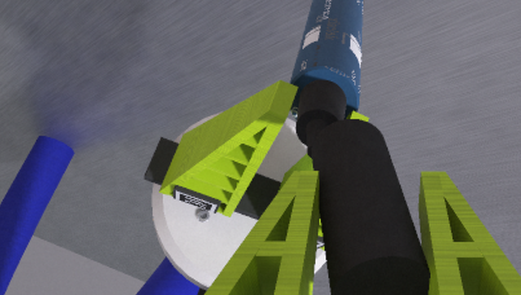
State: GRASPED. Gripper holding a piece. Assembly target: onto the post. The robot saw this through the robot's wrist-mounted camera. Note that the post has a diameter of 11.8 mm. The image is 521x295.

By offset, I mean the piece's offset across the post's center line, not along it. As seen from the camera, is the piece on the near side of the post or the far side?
near
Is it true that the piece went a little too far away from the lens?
No
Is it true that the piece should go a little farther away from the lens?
Yes
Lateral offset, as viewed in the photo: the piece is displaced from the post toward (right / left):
Right
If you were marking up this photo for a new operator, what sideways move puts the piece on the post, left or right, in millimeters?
Left, 7.1 mm
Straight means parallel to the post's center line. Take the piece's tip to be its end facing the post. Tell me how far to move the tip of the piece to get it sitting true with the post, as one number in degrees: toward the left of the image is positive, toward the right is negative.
-10°
